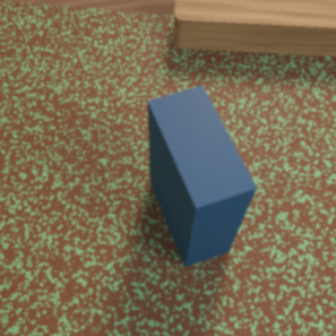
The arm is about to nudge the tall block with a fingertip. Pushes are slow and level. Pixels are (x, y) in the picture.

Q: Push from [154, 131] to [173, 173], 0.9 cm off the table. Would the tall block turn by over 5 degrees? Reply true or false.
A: false
